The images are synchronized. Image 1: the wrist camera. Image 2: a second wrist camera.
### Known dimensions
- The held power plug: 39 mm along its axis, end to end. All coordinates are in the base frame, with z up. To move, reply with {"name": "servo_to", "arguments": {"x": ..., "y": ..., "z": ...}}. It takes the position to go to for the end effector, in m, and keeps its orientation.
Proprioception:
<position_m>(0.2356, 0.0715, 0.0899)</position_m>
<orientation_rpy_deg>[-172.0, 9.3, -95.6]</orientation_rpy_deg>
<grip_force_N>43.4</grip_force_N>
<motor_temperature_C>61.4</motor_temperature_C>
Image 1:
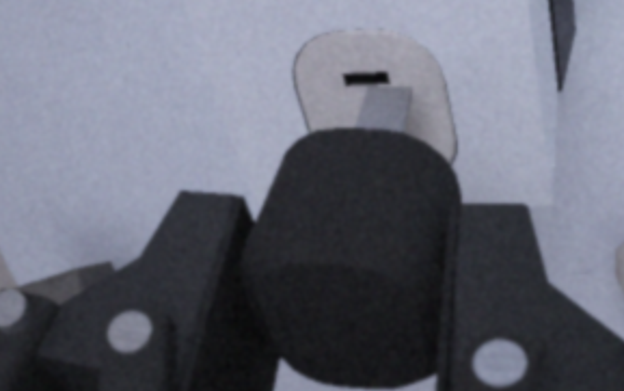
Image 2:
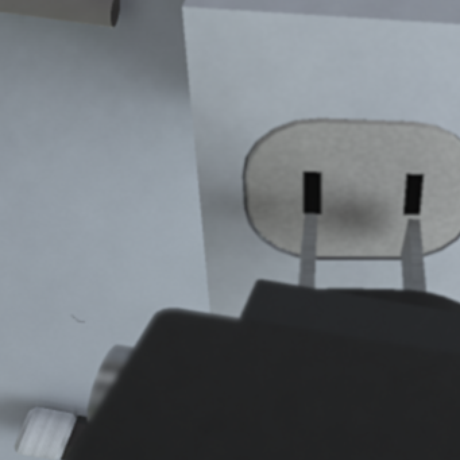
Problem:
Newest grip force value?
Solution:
43.4 N
